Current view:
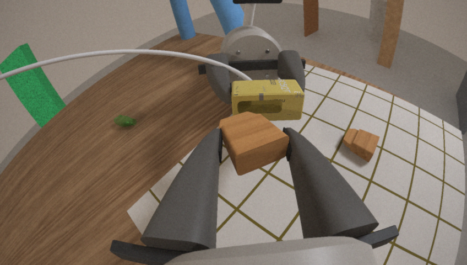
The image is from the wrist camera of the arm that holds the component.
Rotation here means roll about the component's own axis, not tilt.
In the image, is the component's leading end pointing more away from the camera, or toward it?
away

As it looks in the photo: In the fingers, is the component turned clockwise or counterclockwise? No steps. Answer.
counterclockwise
